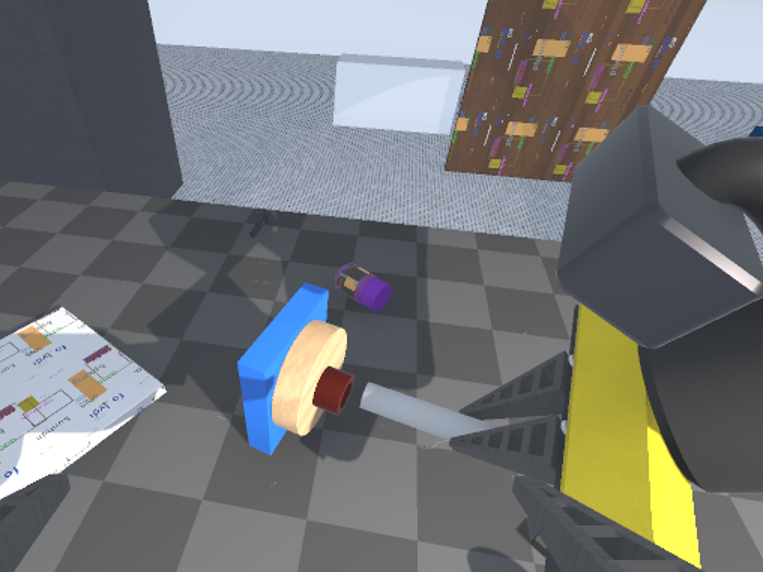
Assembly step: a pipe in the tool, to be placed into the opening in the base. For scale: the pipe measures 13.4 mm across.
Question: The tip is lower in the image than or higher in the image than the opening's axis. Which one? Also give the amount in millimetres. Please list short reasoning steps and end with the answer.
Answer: Tip at (364, 395), opening at (346, 395)
Gap along the axis ≈ 8.5 mm
Pushed straight in, it lands at (348, 388)
Its miss has a component of 7.4 px up in the image
Scale that way ≈ 2.02 px/mm
Offset = 7.4 / 2.02 = 3.7 mm
So: 3.7 mm higher
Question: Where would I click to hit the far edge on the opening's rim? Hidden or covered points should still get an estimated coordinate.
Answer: (348, 396)
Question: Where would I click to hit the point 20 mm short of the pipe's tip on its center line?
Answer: (404, 409)
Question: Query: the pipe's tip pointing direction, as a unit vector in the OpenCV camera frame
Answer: [-0.90, -0.31, 0.30]
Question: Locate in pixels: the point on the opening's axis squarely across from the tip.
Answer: (361, 401)
